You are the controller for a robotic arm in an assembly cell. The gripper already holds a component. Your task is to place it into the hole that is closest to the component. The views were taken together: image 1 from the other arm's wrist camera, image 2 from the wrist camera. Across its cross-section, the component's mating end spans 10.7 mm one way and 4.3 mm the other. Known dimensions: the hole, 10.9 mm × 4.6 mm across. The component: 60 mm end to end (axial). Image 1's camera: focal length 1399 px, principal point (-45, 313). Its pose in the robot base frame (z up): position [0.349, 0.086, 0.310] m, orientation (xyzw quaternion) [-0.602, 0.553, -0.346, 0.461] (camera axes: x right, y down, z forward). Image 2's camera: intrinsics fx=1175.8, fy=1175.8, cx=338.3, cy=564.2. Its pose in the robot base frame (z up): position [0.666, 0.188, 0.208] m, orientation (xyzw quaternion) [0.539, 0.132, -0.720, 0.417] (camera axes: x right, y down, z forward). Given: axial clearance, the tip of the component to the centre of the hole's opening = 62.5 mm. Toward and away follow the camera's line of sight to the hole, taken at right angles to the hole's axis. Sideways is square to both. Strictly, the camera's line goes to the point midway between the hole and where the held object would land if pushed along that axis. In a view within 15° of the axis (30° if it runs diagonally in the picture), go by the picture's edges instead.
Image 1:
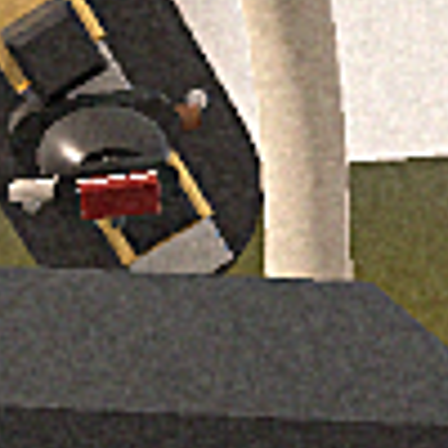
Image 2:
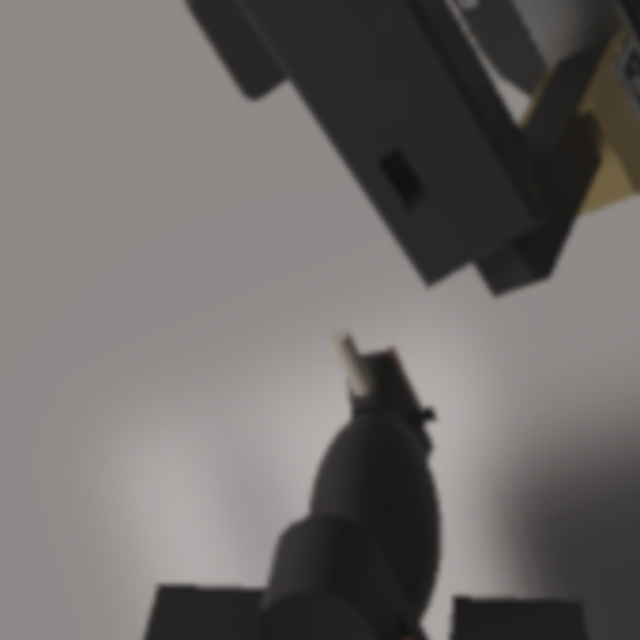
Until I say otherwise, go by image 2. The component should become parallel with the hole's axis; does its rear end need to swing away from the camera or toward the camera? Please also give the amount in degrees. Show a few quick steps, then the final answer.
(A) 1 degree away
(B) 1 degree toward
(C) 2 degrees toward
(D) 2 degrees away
Tip at (394, 380)
50 mm back along its center line: (363, 628)
If it were straight, that would be at (388, 618)
The difference has a component of 10.8 px away from the camera
At about 7.06 px/mm, that's 10.8 / 7.06 = 1.5 mm
Its rear end leans asin(1.5 / 50) = 2° that way, so its tip points toward the camera
Final answer: C
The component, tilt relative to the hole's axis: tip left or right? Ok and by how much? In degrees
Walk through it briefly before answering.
Tip at (394, 380)
50 mm back along its center line: (363, 628)
If it were straight, that would be at (388, 618)
The difference has a component of 24.0 px left
At about 9.42 px/mm, that's 24.0 / 9.42 = 2.5 mm
Its rear end leans asin(2.5 / 50) = 3° that way, so its tip points right
Final answer: 3 degrees right
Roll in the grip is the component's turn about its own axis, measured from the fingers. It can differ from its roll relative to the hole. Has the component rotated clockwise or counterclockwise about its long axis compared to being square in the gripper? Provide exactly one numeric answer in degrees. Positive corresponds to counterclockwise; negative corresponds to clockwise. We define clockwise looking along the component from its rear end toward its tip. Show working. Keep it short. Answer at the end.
Across its tip, its midline runs from (381, 385) to (408, 376)
Square in the fingers, that would run from (380, 379) to (409, 381)
So it's rolled about 26° counterclockwise
Final answer: 26
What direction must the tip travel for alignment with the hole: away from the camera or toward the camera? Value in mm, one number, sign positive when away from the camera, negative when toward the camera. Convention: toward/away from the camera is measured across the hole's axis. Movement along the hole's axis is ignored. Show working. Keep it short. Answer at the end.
Image 2: tip at (394, 380), hole at (404, 180)
Image 1: tip at (121, 201), hole at (141, 346)
Let g be the gap along the axis, d the offset away from image 2's camera, and s the offset to the right in image 2
s ≈ -0.7 mm
In image 2 it looks 26.5 mm out along the axis: 0.35 g + 0.94 d = 26.5
In image 1 it looks 4.7 mm across the axis (right is positive): 0.99 d + 0.16 s = 4.7
Solving: g = 62.7 mm, d = 4.9 mm
Final answer: -4.9
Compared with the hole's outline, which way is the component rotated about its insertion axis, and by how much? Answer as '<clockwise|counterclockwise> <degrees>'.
clockwise 9
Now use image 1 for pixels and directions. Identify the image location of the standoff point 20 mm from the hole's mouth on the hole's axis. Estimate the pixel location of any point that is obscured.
(121, 296)
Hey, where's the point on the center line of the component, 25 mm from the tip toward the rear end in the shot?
(106, 164)
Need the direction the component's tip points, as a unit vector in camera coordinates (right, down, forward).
[-0.02, 0.31, -0.95]
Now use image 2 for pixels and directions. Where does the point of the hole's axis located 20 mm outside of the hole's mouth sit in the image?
(403, 225)
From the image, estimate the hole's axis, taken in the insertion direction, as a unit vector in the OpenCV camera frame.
[0.05, -0.62, 0.78]
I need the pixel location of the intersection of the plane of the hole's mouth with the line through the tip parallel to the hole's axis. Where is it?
(399, 206)
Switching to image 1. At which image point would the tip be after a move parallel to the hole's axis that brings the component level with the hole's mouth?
(182, 315)
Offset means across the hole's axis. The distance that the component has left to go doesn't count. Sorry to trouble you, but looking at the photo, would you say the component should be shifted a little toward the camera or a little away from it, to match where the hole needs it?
away
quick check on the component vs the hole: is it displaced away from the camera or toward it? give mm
toward the camera, 1.1 mm
